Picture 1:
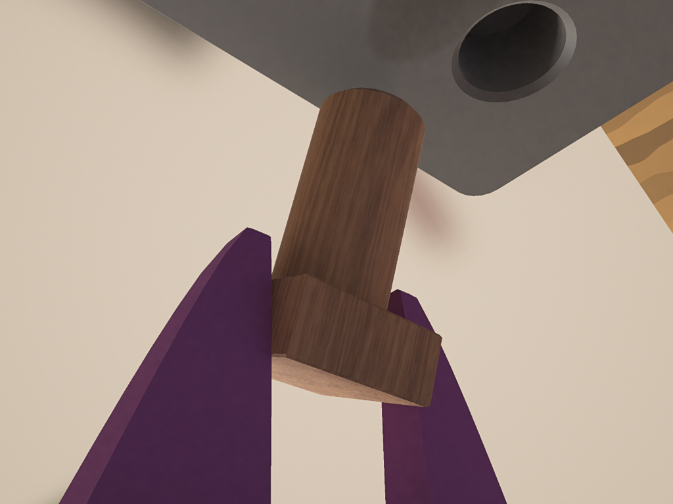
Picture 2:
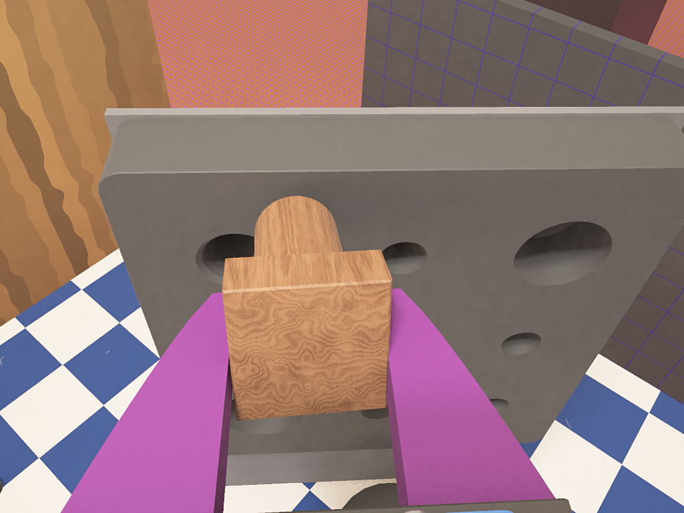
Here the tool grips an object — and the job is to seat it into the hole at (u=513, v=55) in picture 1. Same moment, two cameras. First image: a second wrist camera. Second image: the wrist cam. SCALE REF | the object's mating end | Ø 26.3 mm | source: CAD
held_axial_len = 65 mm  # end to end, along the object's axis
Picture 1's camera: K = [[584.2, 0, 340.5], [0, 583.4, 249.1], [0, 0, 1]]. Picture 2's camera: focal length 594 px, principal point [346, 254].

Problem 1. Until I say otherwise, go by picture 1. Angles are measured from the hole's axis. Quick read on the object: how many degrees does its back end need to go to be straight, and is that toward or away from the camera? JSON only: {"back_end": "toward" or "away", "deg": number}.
{"back_end": "toward", "deg": 8}
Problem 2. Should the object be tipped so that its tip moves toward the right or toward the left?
Its tip should move toward the left.
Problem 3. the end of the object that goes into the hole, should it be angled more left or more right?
left
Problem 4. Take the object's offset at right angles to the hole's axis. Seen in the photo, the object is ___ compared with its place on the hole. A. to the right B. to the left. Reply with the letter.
B
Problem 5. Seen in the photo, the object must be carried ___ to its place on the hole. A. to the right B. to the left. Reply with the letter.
A
